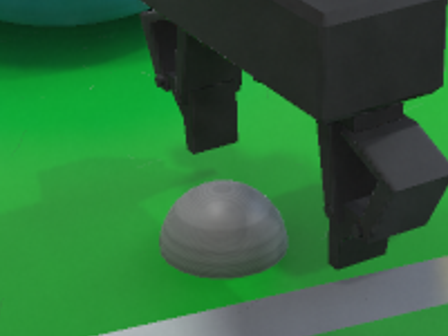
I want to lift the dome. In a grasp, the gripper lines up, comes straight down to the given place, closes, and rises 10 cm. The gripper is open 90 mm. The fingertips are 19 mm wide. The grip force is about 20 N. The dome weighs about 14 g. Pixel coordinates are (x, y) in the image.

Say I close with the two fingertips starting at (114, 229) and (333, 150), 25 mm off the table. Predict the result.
The fingers miss it, and close on air.
